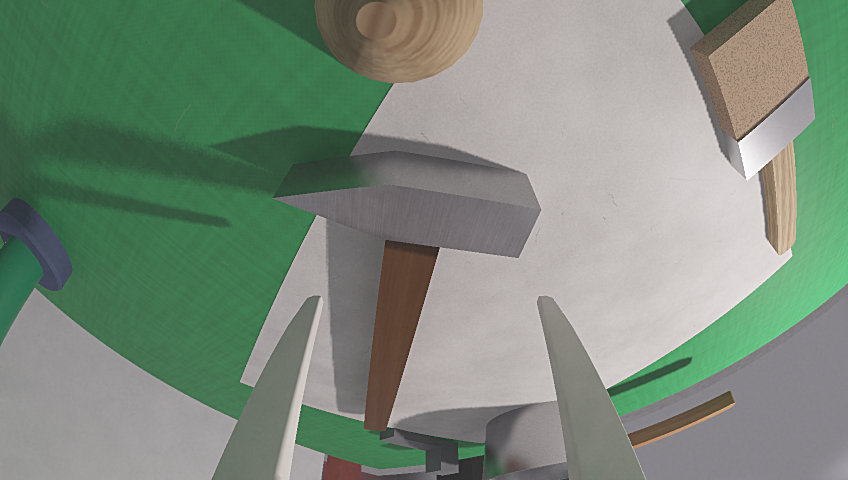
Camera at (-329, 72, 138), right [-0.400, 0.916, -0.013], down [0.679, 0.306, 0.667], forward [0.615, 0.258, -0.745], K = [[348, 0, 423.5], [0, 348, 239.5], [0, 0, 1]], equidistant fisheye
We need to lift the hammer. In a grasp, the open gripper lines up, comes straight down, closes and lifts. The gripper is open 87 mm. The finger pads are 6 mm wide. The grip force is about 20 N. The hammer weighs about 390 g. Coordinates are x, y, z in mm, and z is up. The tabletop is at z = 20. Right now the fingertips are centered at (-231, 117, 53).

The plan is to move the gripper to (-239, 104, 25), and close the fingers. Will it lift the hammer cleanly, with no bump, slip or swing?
Yes

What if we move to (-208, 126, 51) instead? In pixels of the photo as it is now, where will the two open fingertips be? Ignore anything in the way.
(333, 327) and (521, 328)

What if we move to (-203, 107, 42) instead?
(297, 308) and (480, 311)

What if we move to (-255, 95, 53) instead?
(278, 242) and (529, 242)
